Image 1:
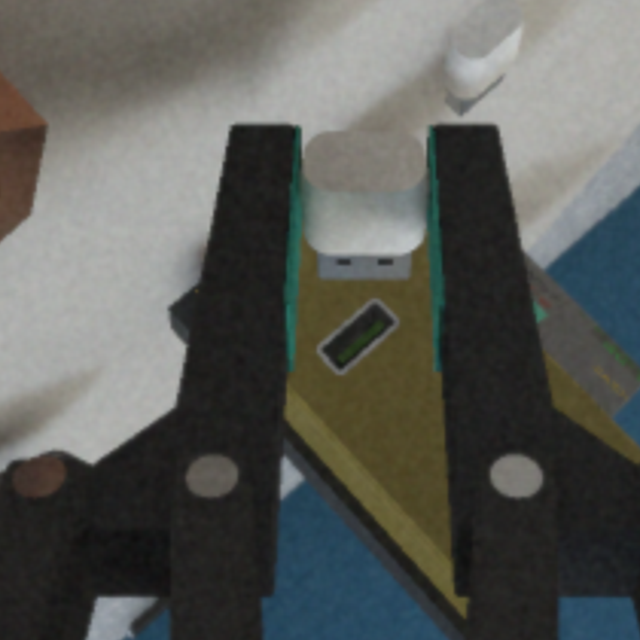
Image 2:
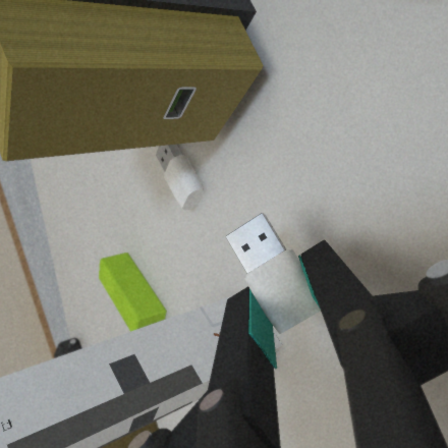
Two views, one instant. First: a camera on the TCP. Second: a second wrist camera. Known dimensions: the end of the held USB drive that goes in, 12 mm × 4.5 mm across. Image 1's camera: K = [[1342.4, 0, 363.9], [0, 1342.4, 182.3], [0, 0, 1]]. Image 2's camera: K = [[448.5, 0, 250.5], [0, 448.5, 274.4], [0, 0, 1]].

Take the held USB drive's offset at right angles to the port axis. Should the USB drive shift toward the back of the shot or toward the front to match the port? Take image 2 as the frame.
Toward the back

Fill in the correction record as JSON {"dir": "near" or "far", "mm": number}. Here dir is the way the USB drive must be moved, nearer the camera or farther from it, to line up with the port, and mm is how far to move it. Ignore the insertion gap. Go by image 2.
{"dir": "far", "mm": 2.7}

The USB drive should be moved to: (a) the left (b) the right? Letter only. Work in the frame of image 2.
a

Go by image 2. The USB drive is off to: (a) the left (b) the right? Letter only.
b

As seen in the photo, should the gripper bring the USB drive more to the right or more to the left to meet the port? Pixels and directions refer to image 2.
It should bring it more to the left.

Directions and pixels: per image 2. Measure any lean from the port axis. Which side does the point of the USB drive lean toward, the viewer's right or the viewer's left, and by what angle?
The viewer's left, 5.5°

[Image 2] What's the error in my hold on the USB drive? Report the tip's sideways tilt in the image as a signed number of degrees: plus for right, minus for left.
-5.5°

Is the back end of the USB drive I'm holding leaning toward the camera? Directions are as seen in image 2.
No.

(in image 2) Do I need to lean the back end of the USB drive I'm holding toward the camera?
Yes.

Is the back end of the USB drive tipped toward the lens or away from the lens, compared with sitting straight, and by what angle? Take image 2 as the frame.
Away from the lens, 2.5°
